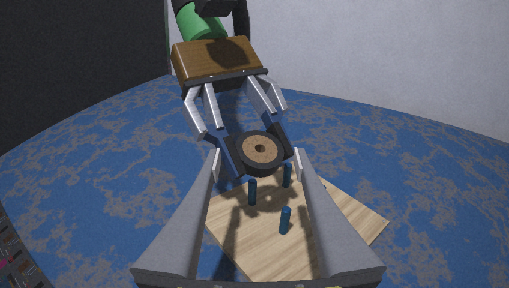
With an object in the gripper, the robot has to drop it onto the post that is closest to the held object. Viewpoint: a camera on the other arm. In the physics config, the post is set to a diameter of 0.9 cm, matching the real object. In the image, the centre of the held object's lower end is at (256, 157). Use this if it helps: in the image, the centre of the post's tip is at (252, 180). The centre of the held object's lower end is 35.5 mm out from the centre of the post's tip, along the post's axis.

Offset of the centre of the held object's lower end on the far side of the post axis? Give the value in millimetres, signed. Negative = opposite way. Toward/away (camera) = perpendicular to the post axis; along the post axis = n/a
-11.2
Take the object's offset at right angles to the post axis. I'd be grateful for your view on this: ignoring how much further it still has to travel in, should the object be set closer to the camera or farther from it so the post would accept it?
farther
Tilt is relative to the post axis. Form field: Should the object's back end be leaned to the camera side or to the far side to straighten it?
The back end should be leaned 19° to the far side.
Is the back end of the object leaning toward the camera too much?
Yes
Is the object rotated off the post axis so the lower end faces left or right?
Left
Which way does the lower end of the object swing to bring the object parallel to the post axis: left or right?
Right
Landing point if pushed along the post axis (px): (256, 187)
